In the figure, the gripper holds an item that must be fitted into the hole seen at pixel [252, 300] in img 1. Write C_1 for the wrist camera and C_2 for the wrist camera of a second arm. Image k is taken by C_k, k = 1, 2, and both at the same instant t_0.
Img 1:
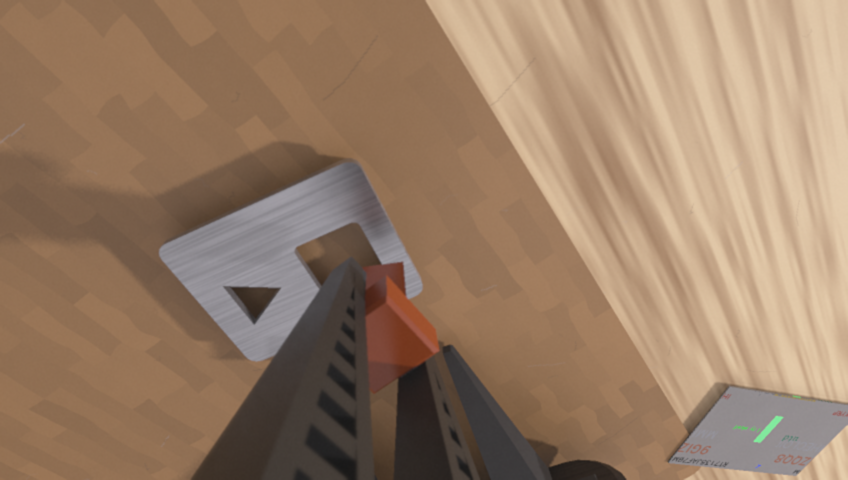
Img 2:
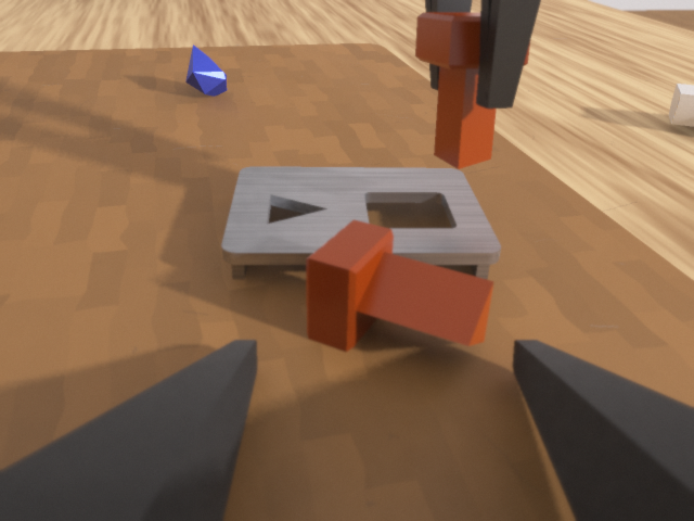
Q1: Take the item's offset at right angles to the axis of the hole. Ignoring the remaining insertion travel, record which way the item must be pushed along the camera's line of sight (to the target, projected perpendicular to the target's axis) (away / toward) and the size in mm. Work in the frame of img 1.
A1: Away, 22.2 mm
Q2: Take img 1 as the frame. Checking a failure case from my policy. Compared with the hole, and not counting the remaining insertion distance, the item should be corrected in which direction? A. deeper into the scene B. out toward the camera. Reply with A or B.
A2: A
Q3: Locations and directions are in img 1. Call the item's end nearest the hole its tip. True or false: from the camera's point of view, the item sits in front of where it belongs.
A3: True
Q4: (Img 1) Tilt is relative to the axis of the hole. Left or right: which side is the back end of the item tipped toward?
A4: Left
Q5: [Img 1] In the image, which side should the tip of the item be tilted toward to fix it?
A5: Left
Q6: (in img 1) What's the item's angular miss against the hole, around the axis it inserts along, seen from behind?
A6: 13 degrees counterclockwise
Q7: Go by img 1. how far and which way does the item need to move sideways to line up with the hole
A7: 37.3 mm left
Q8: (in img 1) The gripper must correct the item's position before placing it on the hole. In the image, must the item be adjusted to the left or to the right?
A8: To the left
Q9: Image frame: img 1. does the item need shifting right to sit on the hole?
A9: no
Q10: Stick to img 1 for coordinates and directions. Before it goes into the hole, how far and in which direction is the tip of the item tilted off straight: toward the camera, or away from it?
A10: 6° away from the camera
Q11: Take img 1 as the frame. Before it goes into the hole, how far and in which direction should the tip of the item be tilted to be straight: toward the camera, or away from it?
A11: 6° toward the camera
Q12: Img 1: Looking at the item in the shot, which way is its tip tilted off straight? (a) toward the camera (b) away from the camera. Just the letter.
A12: b
